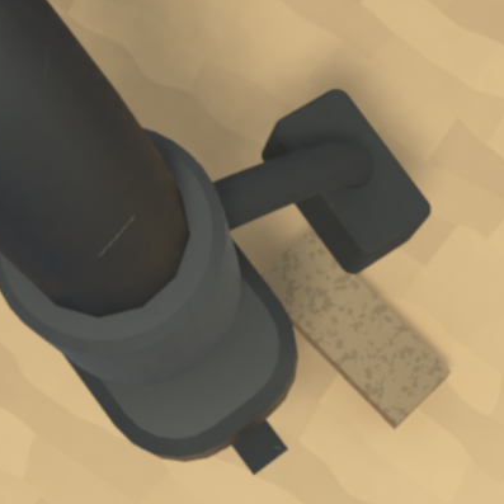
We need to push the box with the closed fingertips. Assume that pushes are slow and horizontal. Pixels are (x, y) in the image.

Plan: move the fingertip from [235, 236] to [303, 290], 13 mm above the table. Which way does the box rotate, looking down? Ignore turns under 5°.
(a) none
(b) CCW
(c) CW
a
